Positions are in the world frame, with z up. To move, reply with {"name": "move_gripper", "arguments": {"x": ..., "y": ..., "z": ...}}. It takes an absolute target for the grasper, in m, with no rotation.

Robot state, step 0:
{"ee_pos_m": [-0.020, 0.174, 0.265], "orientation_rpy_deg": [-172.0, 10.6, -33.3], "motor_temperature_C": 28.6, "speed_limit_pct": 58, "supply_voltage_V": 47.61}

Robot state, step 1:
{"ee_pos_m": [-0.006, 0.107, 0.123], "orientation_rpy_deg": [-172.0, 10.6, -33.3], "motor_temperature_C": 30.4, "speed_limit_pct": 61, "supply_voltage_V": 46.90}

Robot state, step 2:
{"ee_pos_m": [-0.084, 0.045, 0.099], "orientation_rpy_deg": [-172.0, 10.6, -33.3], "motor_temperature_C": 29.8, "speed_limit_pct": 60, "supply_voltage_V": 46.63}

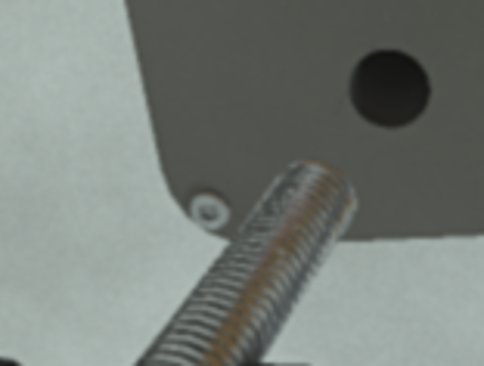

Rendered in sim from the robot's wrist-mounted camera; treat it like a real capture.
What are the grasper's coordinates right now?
[-0.084, 0.045, 0.099]

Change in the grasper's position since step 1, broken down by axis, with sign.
[-0.078, -0.062, -0.024]
